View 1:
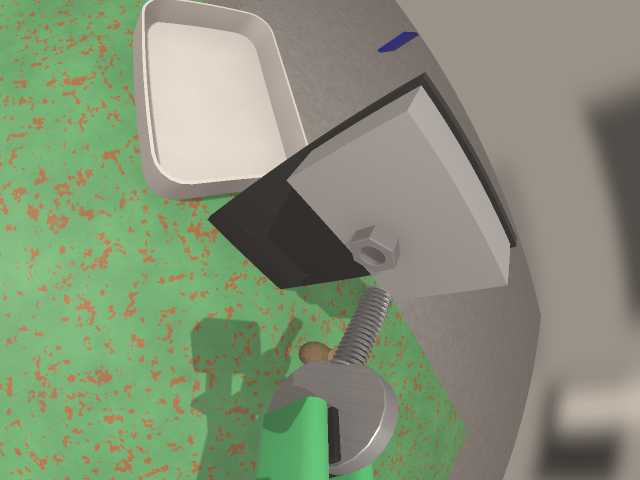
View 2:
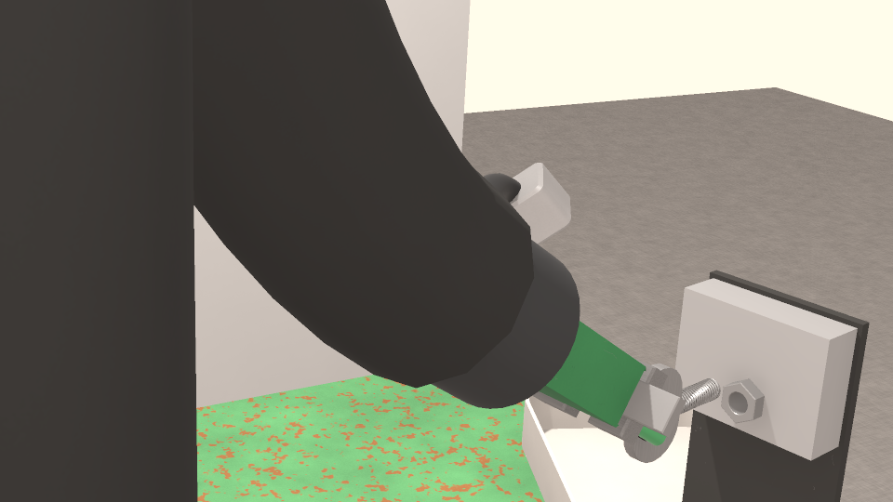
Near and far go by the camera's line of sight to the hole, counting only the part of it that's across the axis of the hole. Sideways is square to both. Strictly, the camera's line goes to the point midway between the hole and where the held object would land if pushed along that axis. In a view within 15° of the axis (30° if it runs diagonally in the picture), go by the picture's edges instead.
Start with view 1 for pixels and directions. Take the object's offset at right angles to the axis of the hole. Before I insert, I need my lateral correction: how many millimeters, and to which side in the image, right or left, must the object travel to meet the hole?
7.6 mm, left
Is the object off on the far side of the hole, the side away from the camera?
No
